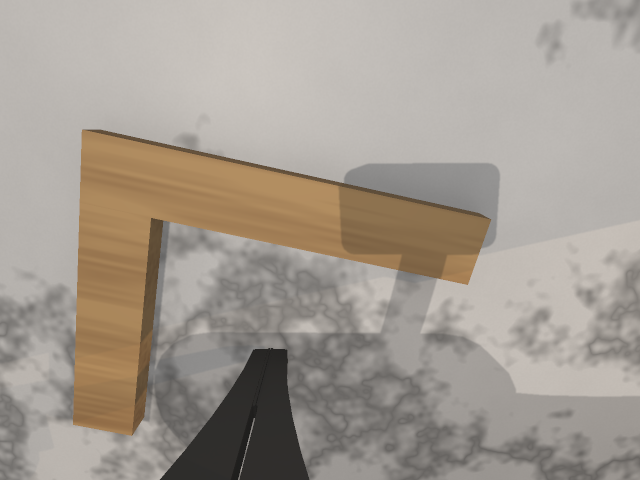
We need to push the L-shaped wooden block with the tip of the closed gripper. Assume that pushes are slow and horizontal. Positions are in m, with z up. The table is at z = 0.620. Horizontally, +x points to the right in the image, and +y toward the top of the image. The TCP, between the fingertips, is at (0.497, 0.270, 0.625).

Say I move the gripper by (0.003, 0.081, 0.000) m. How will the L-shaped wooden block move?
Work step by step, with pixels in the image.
The push goes from (271, 353) to (271, 135).
In the image, it goes mostly up.
The center of mass is at (212, 258).
The push's line passes right of the center of mass.
Pushing up, right of the center of mass, turns it counterclockwise.
Answer: It slides, and turns counterclockwise by about 20° (seen from above).
